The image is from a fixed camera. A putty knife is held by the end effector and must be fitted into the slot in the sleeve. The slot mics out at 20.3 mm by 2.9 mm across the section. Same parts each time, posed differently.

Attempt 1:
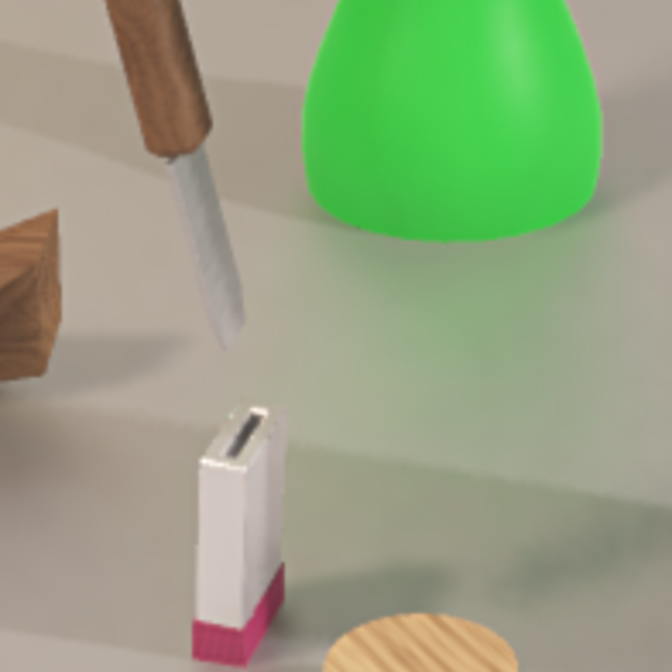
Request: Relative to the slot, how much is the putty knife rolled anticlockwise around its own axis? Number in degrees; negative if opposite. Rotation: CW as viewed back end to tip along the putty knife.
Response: 4

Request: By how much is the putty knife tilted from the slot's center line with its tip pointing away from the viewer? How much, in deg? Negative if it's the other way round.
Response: -8
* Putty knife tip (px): [234, 336]
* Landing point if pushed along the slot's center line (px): [231, 437]
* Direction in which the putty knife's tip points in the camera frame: [0.21, 0.84, 0.49]

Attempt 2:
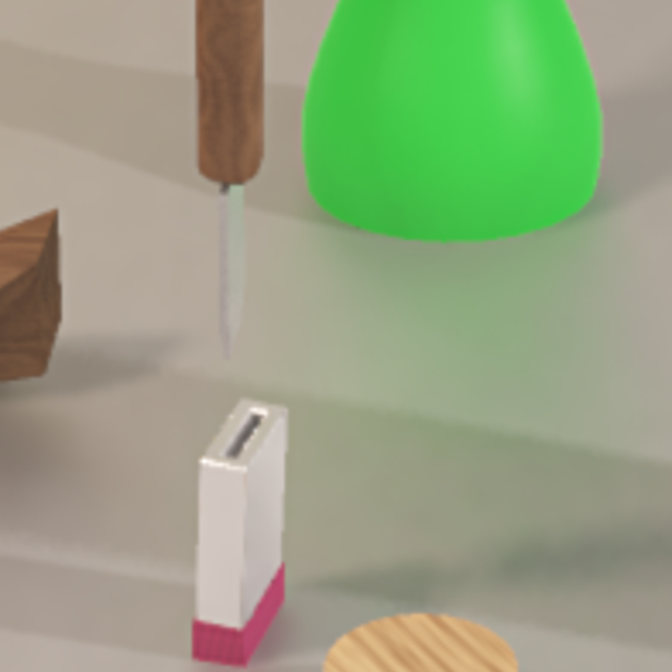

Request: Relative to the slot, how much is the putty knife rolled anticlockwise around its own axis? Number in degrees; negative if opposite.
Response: 9

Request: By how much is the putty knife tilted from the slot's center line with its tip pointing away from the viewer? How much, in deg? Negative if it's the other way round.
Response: 6
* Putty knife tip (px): [232, 339]
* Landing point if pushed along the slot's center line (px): [230, 417]
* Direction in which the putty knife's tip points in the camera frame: [-0.04, 0.73, 0.68]

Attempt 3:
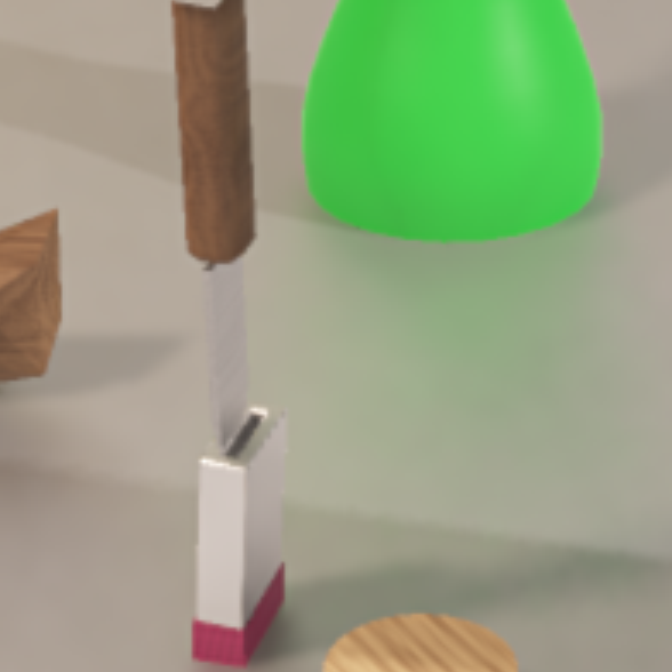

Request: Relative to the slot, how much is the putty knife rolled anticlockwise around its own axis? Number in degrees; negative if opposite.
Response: 0

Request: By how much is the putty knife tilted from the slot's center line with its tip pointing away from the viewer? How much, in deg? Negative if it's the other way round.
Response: -3
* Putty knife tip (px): [231, 433]
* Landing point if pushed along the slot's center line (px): [231, 444]
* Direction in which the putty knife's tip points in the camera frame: [0.01, 0.83, 0.56]

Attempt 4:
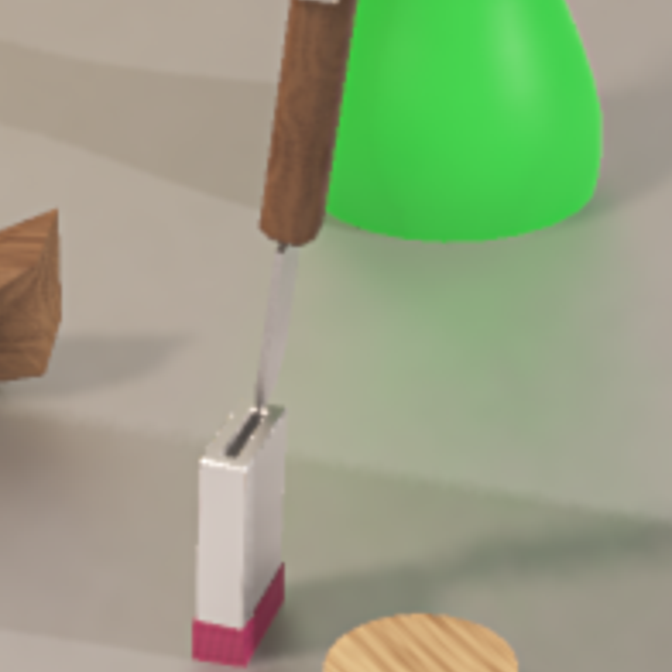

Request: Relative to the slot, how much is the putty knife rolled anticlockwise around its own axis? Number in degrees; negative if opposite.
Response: 4

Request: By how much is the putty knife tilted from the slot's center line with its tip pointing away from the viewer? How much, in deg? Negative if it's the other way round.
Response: 3
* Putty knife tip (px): [266, 399]
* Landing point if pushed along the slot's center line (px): [265, 405]
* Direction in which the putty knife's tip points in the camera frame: [-0.16, 0.76, 0.63]

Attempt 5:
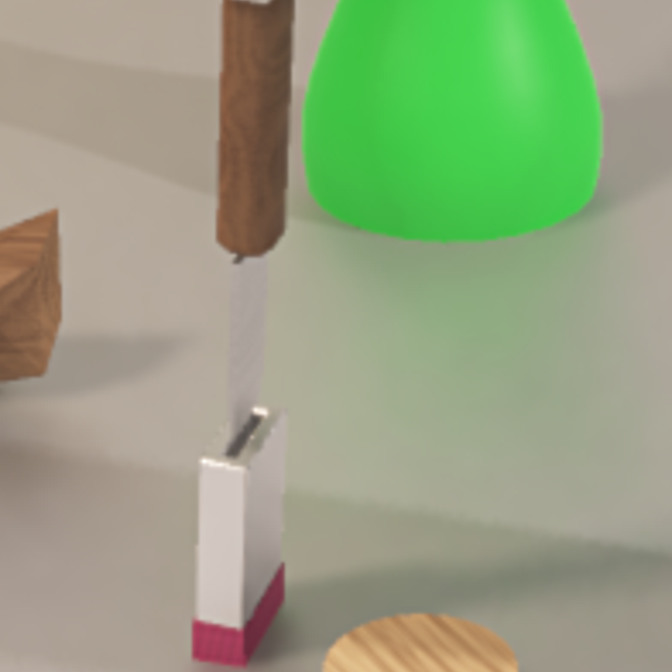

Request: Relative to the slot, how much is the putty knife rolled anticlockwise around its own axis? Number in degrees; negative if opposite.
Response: 0

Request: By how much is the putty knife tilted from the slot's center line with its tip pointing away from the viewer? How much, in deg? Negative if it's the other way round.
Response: 0
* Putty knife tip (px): [244, 419]
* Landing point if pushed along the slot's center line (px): [244, 432]
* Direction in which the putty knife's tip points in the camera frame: [-0.07, 0.80, 0.60]
